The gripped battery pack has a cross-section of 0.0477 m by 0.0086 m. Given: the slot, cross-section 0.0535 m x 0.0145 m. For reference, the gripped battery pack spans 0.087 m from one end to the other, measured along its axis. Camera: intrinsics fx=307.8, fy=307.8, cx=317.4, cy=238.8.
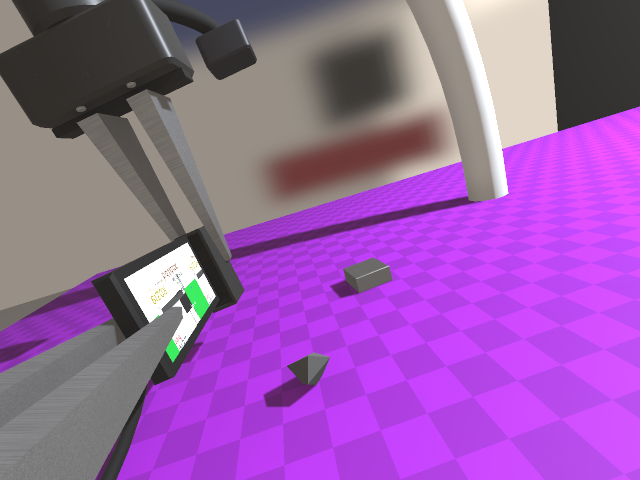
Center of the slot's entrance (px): x=206, y=272
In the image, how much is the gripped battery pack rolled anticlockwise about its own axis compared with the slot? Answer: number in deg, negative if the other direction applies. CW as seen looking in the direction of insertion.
0
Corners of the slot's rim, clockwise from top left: x=178, y=241, x=197, y=233, x=232, y=301, x=214, y=309
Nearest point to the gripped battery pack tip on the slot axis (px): x=200, y=277
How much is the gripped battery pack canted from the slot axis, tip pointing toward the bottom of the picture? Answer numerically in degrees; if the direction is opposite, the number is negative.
2
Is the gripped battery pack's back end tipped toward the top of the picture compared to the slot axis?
Yes
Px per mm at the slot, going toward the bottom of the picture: 1.4
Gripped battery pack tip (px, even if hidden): x=197, y=270
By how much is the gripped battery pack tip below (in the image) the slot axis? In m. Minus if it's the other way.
-0.005
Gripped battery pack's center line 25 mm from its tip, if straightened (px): x=181, y=283
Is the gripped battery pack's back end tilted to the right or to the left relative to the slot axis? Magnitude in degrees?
5 degrees right
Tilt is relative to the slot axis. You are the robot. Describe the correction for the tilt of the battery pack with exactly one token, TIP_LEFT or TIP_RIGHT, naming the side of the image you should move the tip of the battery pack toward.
TIP_RIGHT
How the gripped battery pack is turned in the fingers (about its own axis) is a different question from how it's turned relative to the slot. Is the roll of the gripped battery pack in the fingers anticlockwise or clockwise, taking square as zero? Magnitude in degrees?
23 degrees anticlockwise
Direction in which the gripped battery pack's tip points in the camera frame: [-0.10, -0.17, 0.98]
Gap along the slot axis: 0.011 m
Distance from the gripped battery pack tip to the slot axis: 0.005 m
